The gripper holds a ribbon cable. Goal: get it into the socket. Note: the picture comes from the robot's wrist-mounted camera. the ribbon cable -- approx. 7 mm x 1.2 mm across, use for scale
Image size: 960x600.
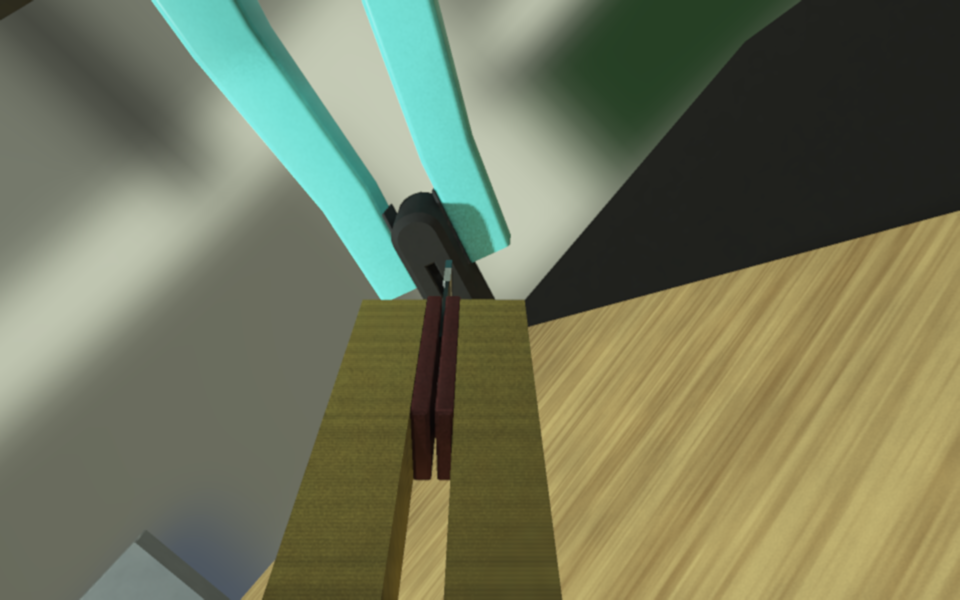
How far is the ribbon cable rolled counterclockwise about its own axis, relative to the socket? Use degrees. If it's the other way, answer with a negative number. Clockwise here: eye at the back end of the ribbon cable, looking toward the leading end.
-26
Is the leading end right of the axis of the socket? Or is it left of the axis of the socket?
right
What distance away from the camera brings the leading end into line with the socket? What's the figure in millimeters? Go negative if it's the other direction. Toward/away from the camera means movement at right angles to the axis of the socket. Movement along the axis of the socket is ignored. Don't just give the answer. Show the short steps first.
Leading end at [449, 276], socket at [438, 280]
Gap along the axis ≈ 12.4 mm
Pushed straight in, it lands at [451, 252]
Its miss has a component of 28.4 px toward the camera
Scale that way ≈ 4.36 px/mm
Offset = 28.4 / 4.36 = 6.5 mm
Final answer: 6.5
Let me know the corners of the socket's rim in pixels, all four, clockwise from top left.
[426, 266], [434, 262], [451, 293], [443, 297]
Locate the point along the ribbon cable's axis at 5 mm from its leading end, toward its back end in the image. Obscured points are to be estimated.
[448, 287]
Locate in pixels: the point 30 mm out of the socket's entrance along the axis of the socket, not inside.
[430, 349]
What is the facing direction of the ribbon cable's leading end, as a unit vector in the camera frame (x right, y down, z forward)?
[0.00, -0.43, 0.90]
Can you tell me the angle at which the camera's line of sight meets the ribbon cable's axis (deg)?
24°
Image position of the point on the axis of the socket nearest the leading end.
[435, 305]
